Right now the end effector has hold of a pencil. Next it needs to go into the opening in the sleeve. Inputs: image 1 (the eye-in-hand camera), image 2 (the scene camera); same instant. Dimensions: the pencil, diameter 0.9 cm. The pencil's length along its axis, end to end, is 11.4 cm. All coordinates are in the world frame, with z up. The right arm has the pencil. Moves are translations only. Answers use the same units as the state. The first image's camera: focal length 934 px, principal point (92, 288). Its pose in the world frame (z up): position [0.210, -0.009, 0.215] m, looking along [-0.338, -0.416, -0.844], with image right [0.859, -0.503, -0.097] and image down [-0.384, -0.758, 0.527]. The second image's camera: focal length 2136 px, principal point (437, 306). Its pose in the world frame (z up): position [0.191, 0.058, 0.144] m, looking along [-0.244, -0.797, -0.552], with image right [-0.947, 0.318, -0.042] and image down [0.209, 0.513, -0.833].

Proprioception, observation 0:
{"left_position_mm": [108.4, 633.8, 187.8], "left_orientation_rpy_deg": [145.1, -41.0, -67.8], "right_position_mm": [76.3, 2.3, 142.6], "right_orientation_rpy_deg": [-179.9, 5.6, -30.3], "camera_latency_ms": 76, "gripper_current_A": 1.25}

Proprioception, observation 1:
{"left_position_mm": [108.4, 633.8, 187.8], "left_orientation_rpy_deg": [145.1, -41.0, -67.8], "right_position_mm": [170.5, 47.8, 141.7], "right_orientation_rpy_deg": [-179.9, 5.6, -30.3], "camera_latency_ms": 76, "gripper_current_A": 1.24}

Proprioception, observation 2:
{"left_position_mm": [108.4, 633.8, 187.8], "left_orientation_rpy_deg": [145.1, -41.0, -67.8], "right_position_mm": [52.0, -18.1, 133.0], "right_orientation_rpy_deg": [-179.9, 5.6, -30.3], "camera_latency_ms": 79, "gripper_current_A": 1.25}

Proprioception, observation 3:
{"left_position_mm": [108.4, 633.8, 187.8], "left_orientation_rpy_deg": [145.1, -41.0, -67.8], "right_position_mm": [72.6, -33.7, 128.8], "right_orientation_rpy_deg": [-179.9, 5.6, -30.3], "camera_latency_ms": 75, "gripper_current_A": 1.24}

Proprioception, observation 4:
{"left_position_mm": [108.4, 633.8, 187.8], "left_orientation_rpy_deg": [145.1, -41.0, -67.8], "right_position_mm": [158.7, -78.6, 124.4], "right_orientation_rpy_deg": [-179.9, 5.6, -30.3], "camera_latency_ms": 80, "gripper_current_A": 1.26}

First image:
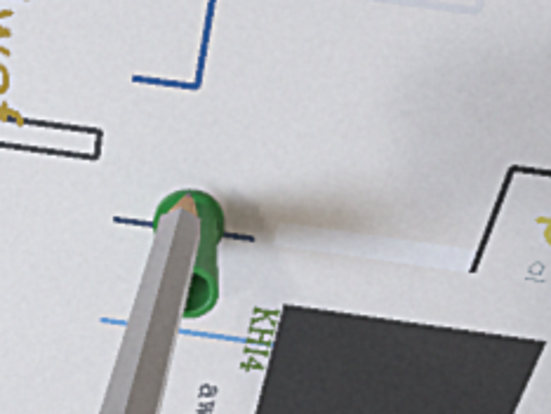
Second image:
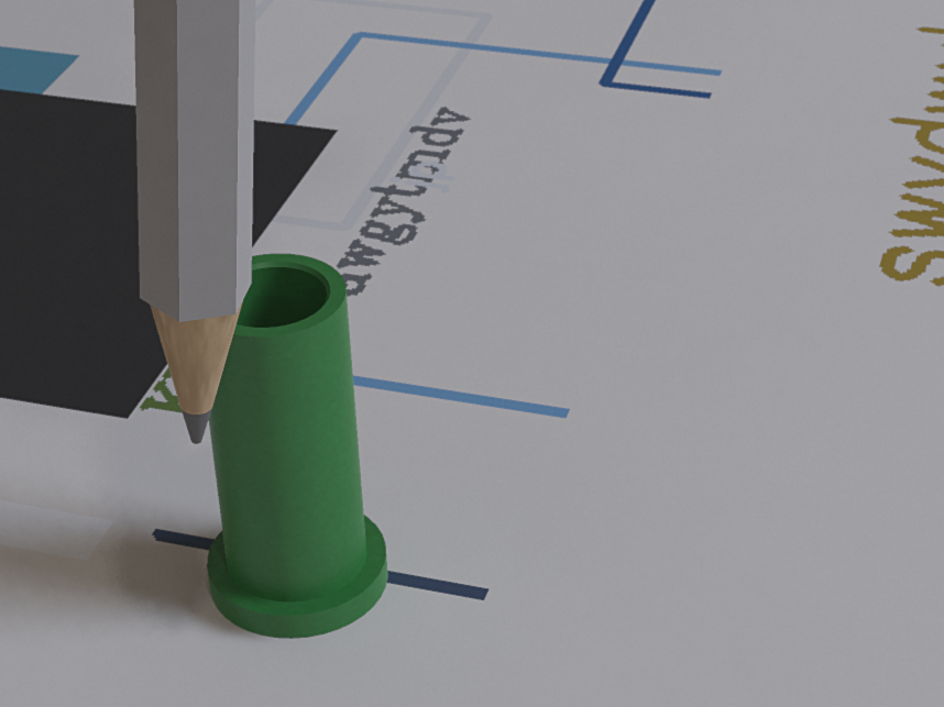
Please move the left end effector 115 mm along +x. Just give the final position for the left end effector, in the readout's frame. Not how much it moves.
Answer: [223.4, 633.8, 187.8]
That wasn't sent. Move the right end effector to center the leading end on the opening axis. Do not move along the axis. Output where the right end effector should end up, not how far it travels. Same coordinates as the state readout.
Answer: [146.5, -101.3, 124.4]
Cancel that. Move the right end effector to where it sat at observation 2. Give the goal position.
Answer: [52.0, -18.1, 133.0]
